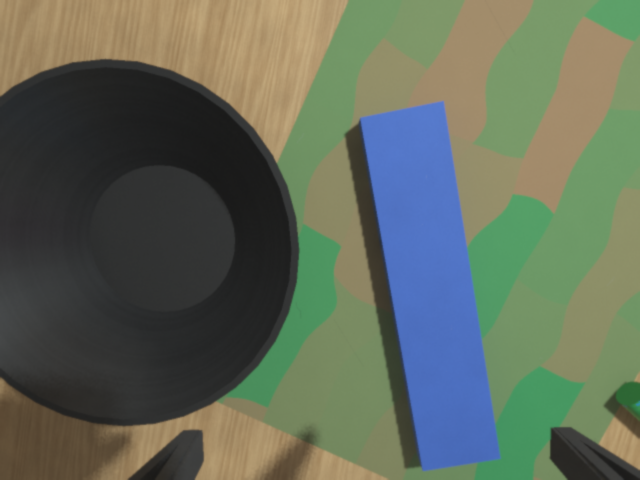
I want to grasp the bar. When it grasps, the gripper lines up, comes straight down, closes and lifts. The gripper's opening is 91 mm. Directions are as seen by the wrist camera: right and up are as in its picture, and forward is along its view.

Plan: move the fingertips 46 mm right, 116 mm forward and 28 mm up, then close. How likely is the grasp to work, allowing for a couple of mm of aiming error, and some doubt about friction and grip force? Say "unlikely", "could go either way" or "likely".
could go either way
